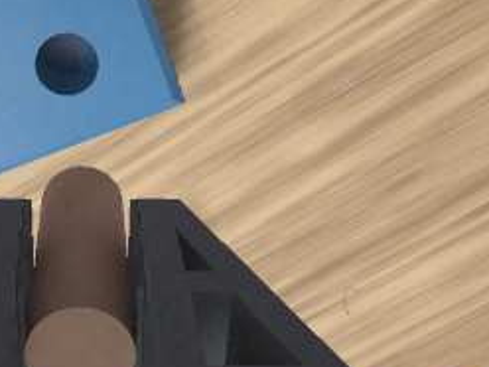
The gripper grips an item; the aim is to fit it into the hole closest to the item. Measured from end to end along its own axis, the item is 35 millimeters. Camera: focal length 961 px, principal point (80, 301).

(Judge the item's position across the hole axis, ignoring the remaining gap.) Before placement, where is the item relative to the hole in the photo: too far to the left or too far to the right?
It's too far to the right.

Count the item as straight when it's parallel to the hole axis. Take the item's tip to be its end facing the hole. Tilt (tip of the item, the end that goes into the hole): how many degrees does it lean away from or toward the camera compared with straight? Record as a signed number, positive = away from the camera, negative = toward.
2°
